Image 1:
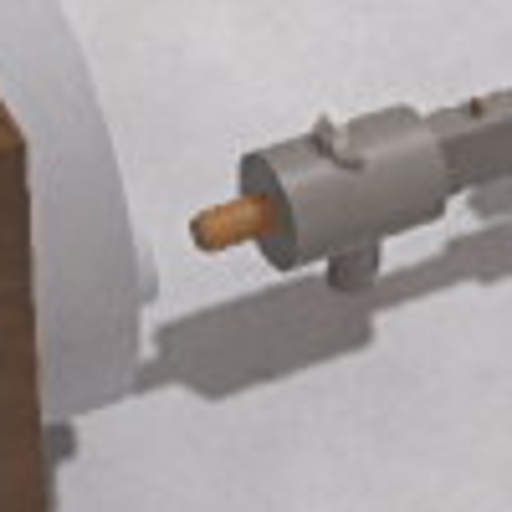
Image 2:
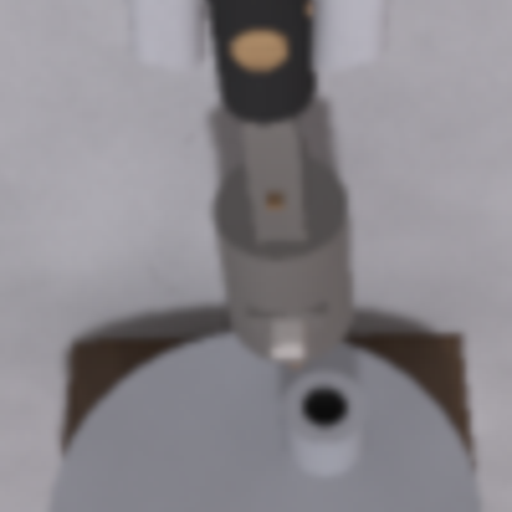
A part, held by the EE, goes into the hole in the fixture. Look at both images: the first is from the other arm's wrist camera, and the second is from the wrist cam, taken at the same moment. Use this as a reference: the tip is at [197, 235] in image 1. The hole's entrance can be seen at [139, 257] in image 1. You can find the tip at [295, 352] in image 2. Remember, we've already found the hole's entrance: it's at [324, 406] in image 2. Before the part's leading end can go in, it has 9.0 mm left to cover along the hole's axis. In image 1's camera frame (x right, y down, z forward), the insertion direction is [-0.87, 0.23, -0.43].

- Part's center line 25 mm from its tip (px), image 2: [283, 232]
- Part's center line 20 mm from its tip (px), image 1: [345, 186]
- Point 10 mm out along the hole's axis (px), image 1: [218, 234]
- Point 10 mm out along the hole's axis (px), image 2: [324, 365]

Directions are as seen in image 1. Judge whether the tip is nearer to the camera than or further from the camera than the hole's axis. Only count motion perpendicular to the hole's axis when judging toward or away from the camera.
Further

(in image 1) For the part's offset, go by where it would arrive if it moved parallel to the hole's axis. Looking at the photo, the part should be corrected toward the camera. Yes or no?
Yes

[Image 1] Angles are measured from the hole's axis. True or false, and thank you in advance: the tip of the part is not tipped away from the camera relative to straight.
True
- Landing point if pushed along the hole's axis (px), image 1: [127, 256]
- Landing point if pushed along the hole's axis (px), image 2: [296, 389]
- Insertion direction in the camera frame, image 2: [0.03, 0.61, 0.79]

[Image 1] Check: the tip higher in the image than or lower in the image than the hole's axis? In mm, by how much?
0.6 mm higher

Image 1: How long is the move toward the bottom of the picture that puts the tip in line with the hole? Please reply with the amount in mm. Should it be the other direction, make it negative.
0.6
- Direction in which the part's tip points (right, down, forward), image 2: [0.08, 0.60, 0.79]
